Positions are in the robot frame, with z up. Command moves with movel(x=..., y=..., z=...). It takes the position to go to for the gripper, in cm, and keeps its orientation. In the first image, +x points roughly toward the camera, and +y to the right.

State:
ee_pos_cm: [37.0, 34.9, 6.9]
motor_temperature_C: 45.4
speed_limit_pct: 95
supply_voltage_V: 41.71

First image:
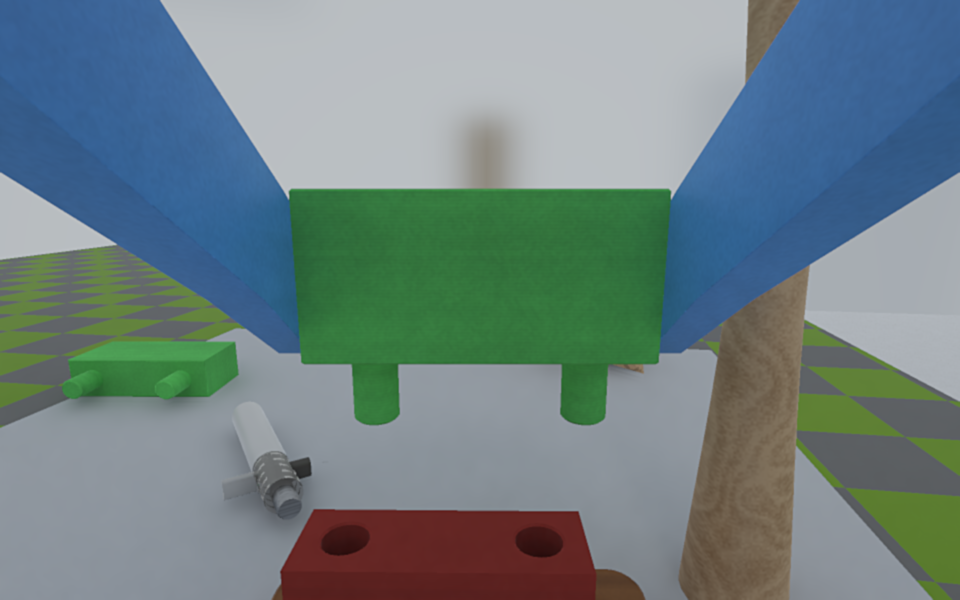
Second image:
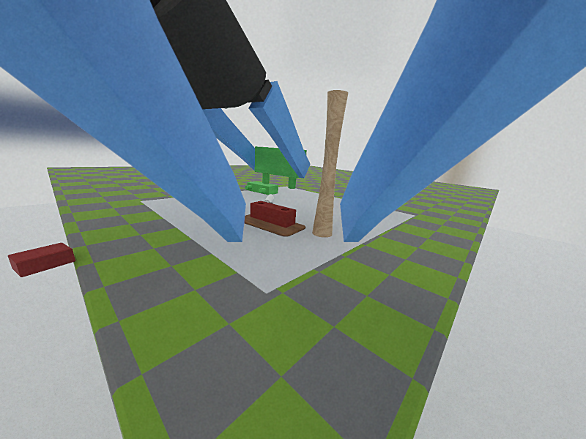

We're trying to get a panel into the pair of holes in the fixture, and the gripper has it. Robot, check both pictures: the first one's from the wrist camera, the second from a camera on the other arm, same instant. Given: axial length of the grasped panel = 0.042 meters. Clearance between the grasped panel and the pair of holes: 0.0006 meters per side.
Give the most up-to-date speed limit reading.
95%
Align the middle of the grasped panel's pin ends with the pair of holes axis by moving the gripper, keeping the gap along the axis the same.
movel(x=36.9, y=34.1, z=6.9)
